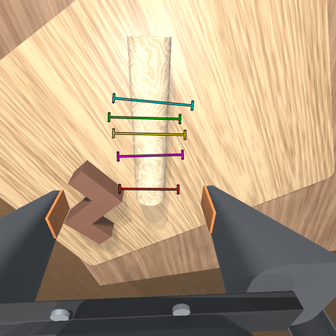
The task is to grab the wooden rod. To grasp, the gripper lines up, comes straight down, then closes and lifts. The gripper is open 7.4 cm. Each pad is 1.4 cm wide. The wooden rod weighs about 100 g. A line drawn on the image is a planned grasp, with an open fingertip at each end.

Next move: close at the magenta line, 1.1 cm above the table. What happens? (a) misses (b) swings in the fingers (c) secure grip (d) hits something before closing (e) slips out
c
